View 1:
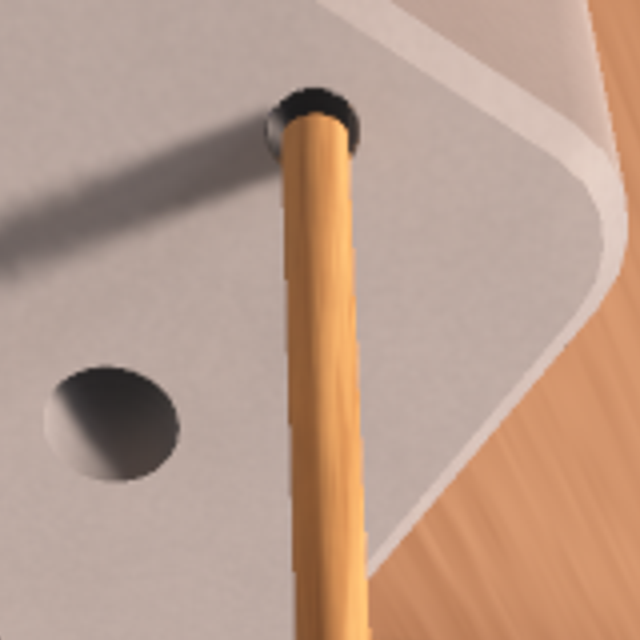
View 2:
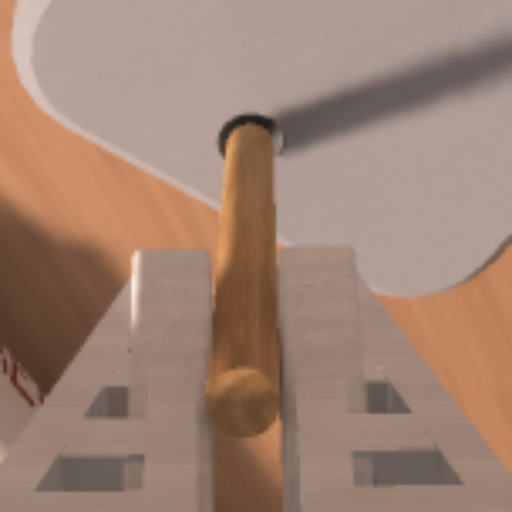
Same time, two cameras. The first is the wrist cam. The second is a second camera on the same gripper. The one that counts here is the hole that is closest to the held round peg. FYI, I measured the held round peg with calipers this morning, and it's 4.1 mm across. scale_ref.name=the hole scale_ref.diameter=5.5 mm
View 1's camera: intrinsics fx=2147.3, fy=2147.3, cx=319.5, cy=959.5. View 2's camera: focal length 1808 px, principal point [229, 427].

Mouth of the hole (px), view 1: [312, 132]
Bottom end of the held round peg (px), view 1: [314, 139]
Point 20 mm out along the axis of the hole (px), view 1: [314, 311]
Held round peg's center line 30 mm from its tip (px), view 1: [329, 563]
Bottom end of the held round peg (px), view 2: [250, 147]
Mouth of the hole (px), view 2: [251, 142]
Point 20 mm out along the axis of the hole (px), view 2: [254, 282]
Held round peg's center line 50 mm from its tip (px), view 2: [245, 335]
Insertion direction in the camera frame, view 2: [0.00, -0.66, 0.75]
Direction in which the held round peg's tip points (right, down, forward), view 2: [0.02, -0.37, 0.93]
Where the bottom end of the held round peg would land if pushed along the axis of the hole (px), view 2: [250, 142]
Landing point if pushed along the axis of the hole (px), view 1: [314, 132]
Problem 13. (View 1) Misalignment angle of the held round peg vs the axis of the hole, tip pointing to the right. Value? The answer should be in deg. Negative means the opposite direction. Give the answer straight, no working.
-1
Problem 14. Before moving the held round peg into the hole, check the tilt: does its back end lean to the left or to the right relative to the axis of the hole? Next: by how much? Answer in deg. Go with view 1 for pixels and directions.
Right, 1°
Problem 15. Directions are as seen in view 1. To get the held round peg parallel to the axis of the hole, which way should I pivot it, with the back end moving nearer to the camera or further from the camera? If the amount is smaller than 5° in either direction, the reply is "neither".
Nearer
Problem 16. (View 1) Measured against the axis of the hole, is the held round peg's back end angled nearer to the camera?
No
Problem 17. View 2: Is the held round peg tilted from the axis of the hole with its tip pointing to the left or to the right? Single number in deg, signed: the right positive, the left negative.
1
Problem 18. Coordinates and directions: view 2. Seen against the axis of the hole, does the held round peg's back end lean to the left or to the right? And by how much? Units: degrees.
Left, 1°
